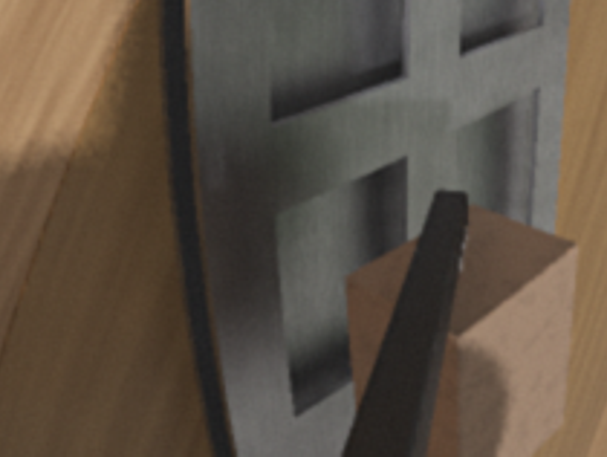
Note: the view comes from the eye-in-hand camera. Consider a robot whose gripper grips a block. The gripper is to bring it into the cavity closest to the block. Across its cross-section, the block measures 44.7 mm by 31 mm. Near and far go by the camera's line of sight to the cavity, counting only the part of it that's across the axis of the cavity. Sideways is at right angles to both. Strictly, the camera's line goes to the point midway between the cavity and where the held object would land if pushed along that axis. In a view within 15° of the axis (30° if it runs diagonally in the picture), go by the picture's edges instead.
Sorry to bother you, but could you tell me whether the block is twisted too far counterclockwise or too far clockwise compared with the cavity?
Counterclockwise
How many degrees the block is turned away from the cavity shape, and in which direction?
2° counterclockwise
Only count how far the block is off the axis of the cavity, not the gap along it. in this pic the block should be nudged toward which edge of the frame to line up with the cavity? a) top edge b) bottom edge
a
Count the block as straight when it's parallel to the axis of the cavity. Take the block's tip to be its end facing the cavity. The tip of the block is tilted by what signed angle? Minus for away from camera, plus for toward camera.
-2°
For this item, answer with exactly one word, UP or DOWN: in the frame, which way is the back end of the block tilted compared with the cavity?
DOWN
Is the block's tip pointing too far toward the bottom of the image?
No
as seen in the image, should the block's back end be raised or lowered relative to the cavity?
it should be raised.
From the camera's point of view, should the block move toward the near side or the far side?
Toward the far side.
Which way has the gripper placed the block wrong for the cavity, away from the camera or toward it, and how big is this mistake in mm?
Toward the camera, 3 mm.
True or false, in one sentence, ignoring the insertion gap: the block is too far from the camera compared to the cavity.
False, it is not too far from the camera.
